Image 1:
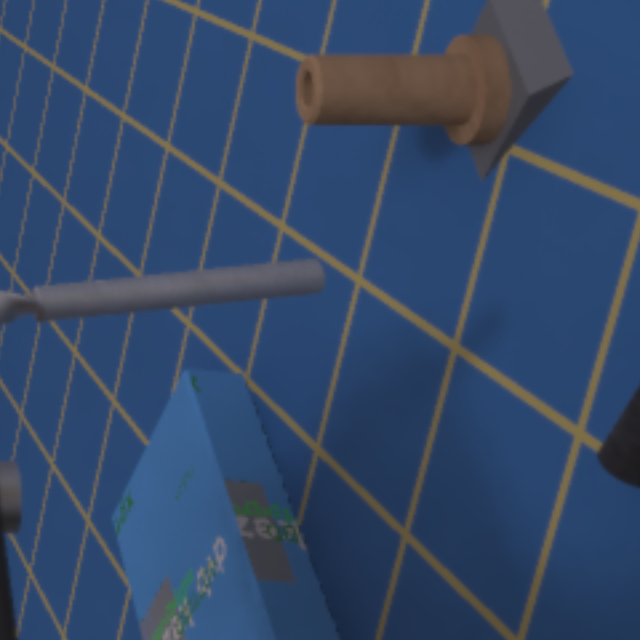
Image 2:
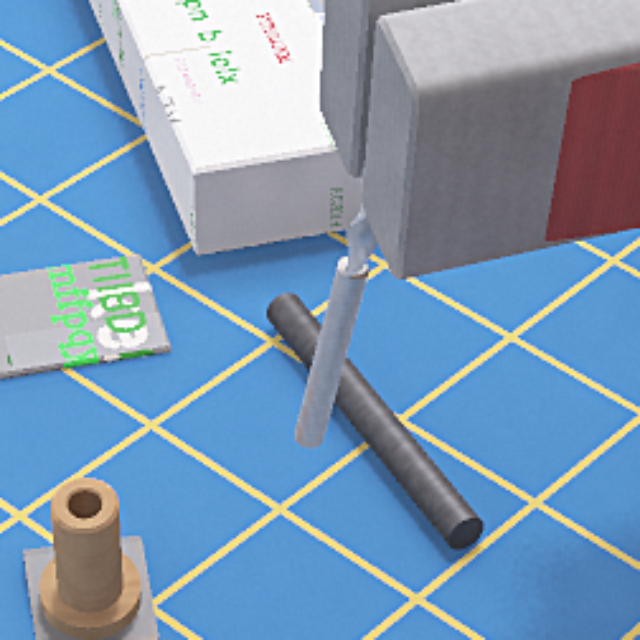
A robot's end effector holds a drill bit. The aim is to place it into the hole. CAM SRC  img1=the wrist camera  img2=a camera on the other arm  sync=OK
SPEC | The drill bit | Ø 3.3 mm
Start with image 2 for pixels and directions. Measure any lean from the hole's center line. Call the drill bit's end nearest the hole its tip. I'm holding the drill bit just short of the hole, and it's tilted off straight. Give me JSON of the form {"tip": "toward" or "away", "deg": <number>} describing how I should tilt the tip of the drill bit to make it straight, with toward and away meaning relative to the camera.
{"tip": "away", "deg": 3}
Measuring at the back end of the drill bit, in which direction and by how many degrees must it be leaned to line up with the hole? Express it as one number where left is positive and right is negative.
+8°
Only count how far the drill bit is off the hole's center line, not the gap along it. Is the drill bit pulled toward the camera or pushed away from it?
pushed
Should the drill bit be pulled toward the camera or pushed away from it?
pulled
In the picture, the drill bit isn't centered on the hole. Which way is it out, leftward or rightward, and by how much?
Rightward, 24.1 mm
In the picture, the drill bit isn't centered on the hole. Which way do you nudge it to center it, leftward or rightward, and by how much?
Leftward, 24.1 mm
